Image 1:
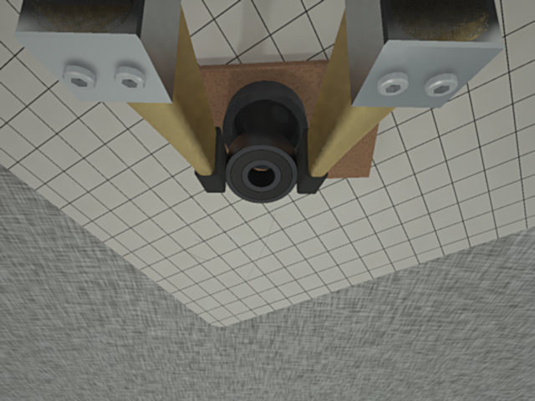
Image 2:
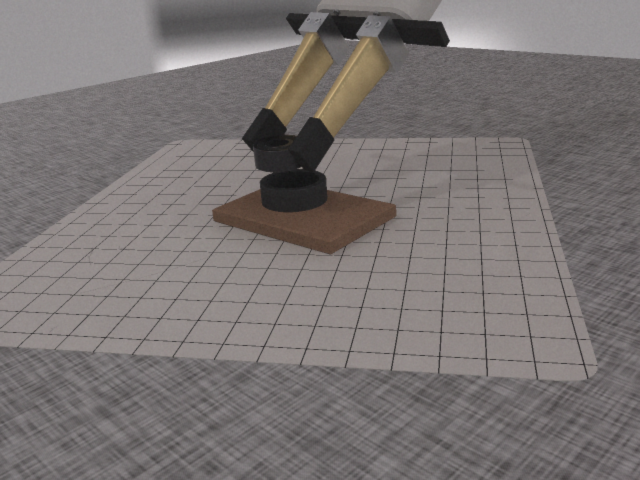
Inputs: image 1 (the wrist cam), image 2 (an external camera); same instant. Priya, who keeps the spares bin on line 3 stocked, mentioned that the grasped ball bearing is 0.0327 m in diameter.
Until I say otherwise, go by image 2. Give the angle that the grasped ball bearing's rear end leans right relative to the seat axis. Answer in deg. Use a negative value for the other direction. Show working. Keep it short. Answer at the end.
Leading end at [281, 163]
10 mm back along its center line: [279, 147]
If it were straight, that would be at [279, 147]
The difference has a component of 0.2 px left
At about 1.61 px/mm, that's 0.2 / 1.61 = 0.1 mm
Its rear end leans asin(0.1 / 10) = 1° that way, so its leading end points right
Answer: -1
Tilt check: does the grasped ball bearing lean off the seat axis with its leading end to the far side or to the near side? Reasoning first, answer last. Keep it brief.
If it were straight, the grasped ball bearing would be seen about 73° from end-on
It's seen about 71° from end-on
Its rear end leans 73 - 71 = 2° to the near side, so its leading end points to the far side
Answer: Far side
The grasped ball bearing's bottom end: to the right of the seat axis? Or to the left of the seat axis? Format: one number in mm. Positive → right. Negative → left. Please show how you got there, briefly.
Leading end at [281, 163], seat at [292, 179]
Gap along the axis ≈ 12.5 mm
Pushed straight in, it lands at [282, 182]
Its miss has a component of 10.2 px left
Scale that way ≈ 1.57 px/mm
Offset = 10.2 / 1.57 = 6.5 mm
Answer: -6.5
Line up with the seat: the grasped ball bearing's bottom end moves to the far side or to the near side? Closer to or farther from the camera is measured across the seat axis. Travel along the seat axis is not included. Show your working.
Image 2: leading end at [281, 163], seat at [292, 179]
Image 1: leading end at [261, 159], seat at [265, 133]
Let g be the gap along the axis, d the offset away from image 2's camera, and s the offset to the right in image 2
s ≈ -6.5 mm
In image 2 it looks 10.6 mm out along the axis: 0.95 g + 0.32 d = 10.6
In image 1 it looks -1.3 mm across the axis (right is positive): -0.75 d + 0.67 s = -1.3
Solving: g = 12.5 mm, d = -4.1 mm
Answer: Far side
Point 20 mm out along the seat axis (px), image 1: [264, 154]
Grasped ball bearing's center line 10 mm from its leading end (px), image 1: [261, 172]
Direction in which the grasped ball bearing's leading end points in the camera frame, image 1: [-0.01, -0.65, 0.76]
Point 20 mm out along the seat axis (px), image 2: [290, 148]
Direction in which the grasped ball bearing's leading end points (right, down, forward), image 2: [0.07, 0.90, 0.44]
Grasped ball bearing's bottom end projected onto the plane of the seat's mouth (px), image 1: [262, 147]
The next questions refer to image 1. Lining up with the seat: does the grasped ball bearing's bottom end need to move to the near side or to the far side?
Near side
